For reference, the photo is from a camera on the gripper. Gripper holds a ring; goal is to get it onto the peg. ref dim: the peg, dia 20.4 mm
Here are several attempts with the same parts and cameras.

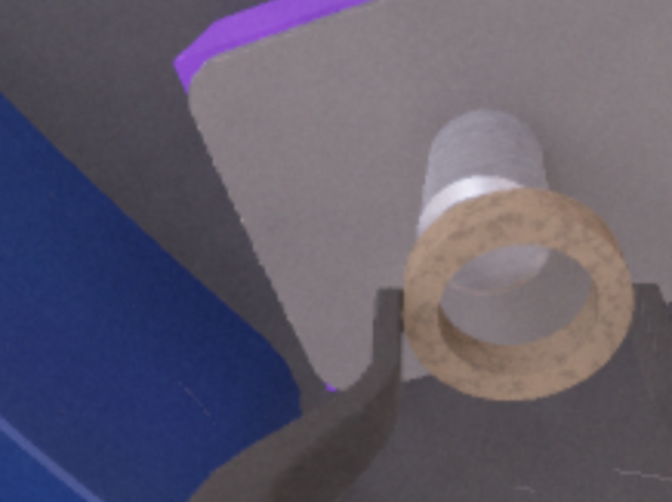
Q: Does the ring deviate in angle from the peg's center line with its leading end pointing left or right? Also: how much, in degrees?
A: 4° left
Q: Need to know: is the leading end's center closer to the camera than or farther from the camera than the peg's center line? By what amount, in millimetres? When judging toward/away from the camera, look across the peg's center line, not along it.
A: 2.6 mm farther
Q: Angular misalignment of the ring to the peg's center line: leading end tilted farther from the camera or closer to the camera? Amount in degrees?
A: 4° closer
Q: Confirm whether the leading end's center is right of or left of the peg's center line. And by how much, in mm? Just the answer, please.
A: 4.2 mm right
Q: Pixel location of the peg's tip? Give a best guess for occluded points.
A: (484, 244)

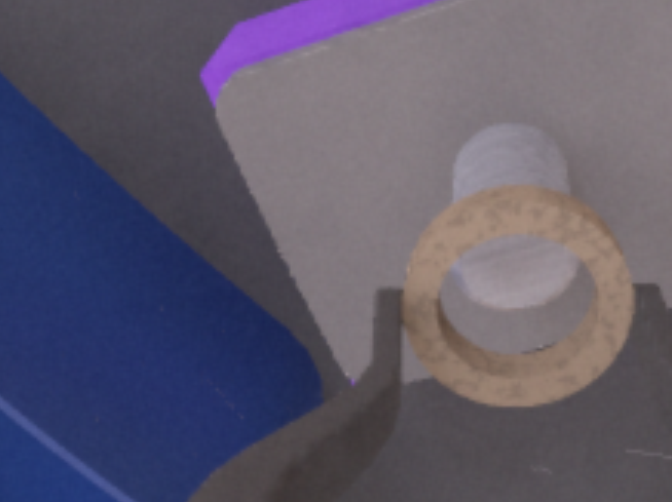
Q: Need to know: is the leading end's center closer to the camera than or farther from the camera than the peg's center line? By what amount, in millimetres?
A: 2.7 mm closer
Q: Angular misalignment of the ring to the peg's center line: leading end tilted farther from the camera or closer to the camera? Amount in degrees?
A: 9° farther
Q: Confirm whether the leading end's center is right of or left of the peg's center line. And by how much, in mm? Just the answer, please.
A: 0.2 mm right
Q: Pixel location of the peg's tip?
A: (514, 264)

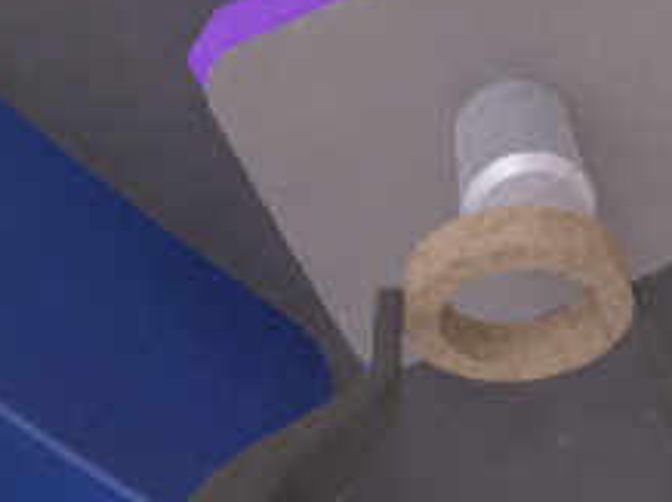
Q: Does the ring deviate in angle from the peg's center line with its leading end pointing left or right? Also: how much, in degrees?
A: 3° right
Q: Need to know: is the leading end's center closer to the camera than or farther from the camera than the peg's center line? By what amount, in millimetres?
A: 3.1 mm farther
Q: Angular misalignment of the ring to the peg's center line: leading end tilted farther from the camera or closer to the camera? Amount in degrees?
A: 18° closer
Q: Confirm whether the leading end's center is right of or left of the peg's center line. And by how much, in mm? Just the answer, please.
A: 3.7 mm left
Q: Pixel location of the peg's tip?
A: (530, 218)
